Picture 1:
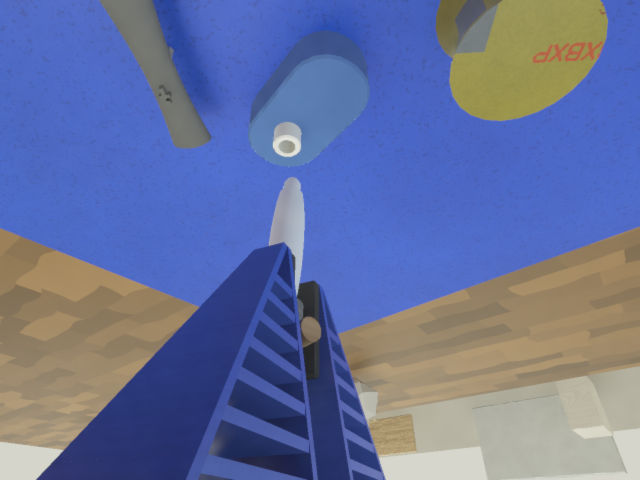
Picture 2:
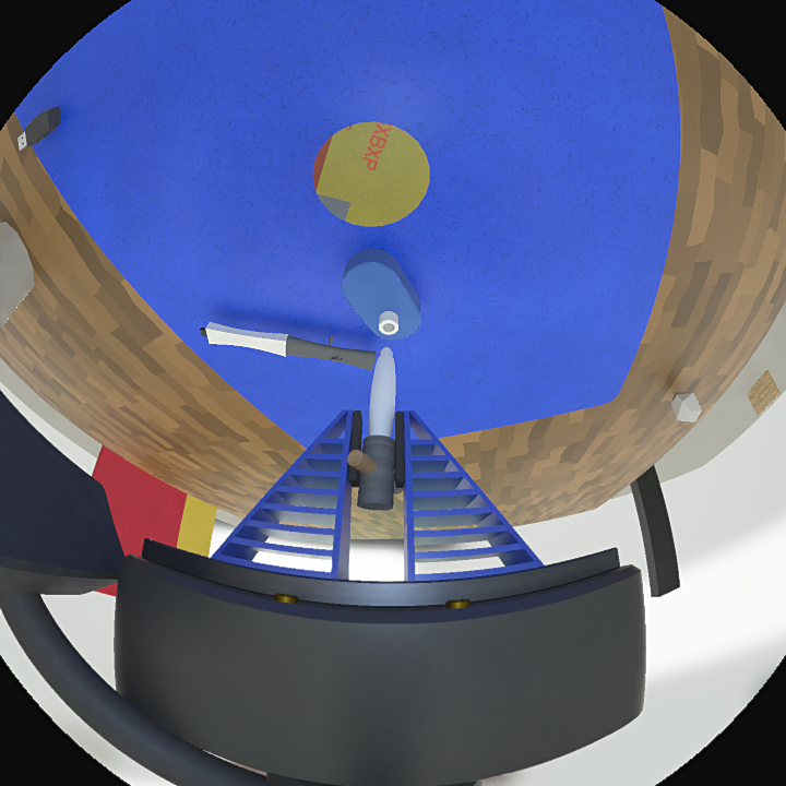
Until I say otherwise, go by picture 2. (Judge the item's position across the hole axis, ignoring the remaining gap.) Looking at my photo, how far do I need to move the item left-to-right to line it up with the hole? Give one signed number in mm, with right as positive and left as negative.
+0.6 mm
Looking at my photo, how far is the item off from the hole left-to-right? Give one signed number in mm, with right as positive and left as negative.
-0.6 mm
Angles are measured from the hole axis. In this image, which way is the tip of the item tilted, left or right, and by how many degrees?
Right, 2 degrees
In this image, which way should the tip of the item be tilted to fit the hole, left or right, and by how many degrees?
Left, 2 degrees
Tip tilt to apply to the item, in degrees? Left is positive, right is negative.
+2°
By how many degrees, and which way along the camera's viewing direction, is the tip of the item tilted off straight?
2° toward the camera
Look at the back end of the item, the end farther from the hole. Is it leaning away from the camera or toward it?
Away
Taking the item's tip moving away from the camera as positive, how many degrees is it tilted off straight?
-2°
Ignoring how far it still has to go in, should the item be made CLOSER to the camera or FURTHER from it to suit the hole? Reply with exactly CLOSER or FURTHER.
FURTHER
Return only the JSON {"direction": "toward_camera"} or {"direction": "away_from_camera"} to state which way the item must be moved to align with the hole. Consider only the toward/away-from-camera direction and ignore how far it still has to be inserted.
{"direction": "away_from_camera"}
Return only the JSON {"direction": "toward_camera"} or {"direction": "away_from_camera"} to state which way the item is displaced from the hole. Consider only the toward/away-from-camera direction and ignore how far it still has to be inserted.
{"direction": "toward_camera"}
